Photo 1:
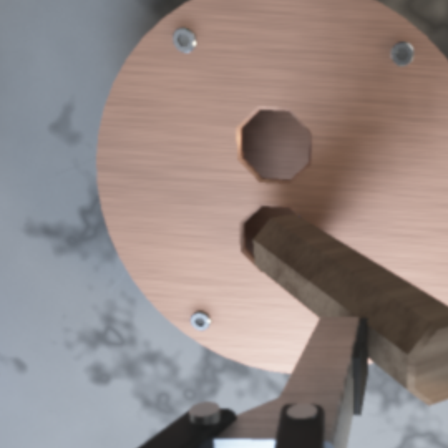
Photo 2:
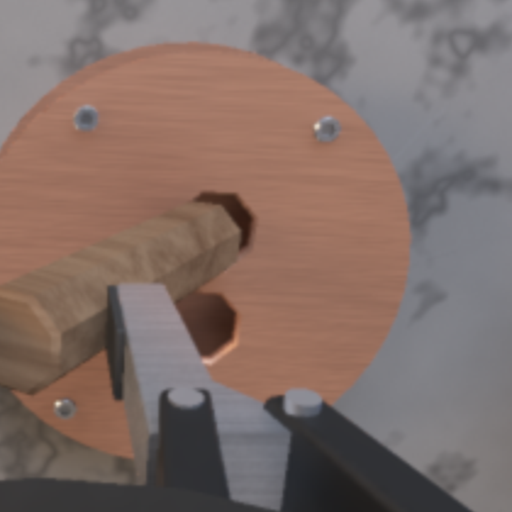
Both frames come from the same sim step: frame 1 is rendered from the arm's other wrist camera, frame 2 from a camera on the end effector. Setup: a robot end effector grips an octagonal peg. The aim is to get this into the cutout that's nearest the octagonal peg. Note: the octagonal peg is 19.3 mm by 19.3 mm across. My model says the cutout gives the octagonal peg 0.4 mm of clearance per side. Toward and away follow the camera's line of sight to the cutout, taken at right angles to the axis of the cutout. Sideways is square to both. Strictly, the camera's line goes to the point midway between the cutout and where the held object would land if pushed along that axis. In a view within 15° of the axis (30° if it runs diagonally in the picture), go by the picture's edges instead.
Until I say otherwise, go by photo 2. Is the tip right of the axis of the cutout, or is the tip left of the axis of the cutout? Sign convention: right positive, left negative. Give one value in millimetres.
-3

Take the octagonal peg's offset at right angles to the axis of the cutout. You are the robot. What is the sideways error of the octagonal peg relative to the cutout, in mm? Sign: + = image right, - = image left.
-3 mm

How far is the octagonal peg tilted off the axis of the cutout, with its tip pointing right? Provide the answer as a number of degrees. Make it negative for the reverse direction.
26

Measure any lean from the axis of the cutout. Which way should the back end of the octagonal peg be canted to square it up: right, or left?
It should be canted right.

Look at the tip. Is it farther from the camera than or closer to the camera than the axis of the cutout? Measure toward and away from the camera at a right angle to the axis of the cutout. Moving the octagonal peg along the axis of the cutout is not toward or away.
Closer

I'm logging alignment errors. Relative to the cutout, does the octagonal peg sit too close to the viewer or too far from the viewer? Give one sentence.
It sits too close to the viewer.

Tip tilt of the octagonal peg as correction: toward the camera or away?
As correction, the tip should be tilted 23° toward the camera.

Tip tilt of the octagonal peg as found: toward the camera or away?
As found, the tip is tilted 23° away from the camera.
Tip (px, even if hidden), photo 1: (283, 246)
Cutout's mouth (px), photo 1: (275, 239)
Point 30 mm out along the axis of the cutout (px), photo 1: (253, 269)
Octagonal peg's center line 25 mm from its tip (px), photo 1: (320, 272)
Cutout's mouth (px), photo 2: (214, 232)
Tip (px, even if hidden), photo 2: (204, 239)
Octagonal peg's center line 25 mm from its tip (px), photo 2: (161, 262)
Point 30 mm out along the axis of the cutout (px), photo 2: (239, 273)
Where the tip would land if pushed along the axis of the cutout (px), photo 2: (200, 231)
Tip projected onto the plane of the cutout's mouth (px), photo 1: (287, 240)

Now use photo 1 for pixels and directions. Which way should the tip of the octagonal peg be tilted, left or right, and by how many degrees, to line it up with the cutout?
Right, 34 degrees

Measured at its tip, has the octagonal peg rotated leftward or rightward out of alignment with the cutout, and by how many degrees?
Leftward, 34°
